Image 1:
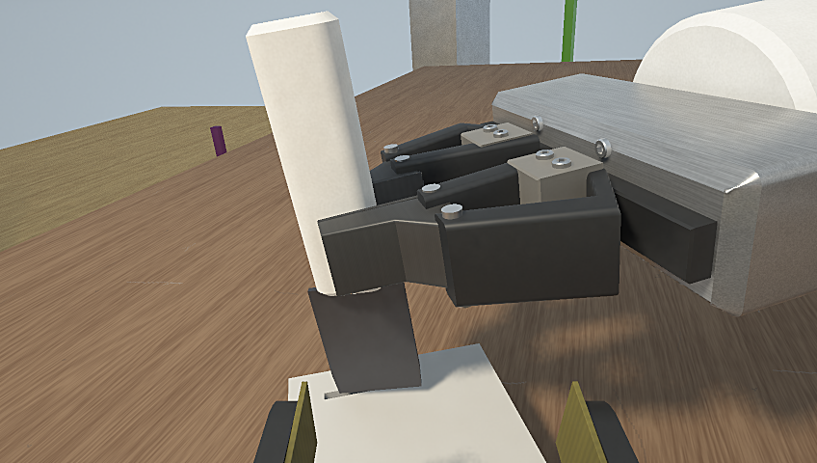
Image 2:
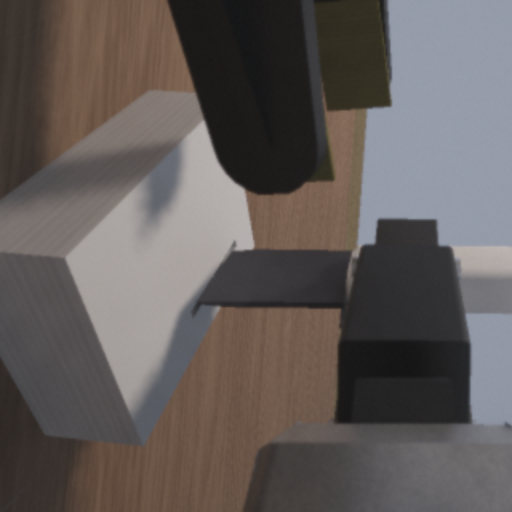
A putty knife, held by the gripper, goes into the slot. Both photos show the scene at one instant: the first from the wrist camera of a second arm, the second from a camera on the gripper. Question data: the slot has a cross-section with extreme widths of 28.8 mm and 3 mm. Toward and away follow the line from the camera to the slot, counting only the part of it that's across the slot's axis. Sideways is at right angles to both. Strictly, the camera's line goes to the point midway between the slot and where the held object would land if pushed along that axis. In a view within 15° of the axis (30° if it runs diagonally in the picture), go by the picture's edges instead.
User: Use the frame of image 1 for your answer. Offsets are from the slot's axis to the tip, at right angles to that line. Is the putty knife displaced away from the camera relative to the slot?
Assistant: No
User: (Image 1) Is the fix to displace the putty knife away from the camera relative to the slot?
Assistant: Yes
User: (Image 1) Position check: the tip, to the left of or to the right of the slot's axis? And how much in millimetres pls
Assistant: Right, 4 mm
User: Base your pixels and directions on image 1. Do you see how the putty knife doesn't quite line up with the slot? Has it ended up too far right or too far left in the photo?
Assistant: It's ended up too far right.
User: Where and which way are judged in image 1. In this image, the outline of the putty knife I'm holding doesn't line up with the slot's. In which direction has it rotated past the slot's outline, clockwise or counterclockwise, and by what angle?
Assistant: Clockwise, 15°.
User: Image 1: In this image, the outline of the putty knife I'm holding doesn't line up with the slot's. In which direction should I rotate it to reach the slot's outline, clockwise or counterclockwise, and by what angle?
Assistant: Counterclockwise, 15°.
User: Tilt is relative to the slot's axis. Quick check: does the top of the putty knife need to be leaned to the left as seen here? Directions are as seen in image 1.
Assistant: No.
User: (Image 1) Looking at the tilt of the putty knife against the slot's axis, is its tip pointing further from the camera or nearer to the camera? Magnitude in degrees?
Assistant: 0 degrees
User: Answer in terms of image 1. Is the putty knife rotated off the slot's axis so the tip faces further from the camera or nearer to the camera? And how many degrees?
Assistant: 0 degrees
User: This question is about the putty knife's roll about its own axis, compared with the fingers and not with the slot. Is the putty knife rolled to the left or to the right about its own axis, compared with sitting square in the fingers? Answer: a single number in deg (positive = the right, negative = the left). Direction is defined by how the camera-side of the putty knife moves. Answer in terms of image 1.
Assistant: -18
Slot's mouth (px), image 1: (368, 387)
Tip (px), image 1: (380, 388)
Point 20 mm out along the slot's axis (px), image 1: (362, 337)
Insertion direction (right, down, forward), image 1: [0.07, 0.91, 0.42]
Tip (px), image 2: (215, 275)
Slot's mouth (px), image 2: (215, 275)
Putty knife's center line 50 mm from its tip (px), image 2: (387, 277)
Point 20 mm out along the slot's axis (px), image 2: (280, 281)
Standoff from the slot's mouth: 2 mm
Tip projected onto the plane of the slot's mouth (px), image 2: (208, 274)
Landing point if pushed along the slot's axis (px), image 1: (380, 394)
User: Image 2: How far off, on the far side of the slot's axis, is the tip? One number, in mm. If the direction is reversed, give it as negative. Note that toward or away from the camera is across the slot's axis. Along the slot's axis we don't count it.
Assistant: -5
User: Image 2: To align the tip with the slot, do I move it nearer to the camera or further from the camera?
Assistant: Further
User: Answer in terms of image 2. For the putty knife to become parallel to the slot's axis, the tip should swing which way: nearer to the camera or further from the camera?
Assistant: Further
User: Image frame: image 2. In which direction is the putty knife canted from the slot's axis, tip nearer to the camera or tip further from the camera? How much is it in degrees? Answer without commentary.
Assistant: Nearer, 4 degrees
